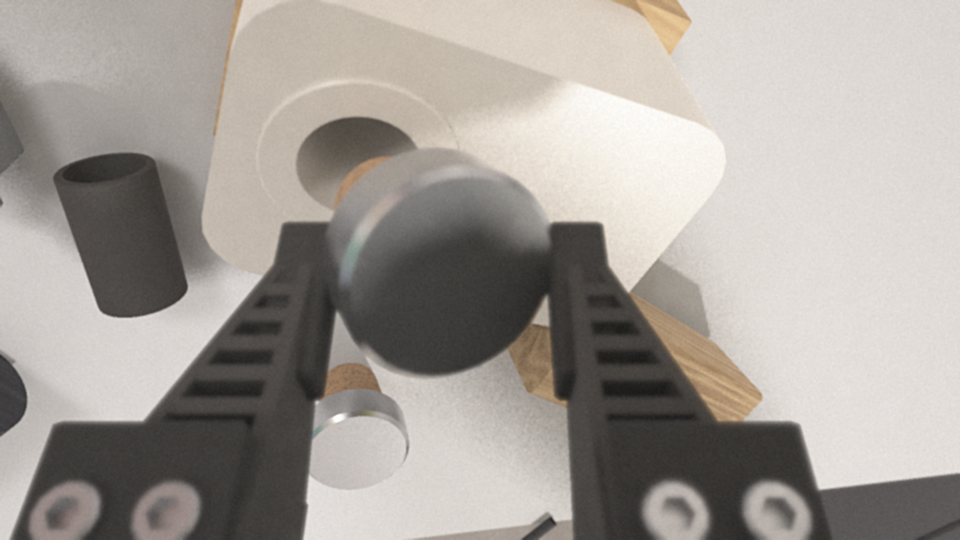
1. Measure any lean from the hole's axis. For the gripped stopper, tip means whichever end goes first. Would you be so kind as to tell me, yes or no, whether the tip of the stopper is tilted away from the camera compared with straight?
Yes
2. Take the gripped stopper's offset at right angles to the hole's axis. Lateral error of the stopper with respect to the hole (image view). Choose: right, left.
Right
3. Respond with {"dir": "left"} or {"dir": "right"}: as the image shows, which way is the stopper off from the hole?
{"dir": "right"}
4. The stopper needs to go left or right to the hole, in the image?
Left
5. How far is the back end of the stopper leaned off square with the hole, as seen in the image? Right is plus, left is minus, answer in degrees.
15°
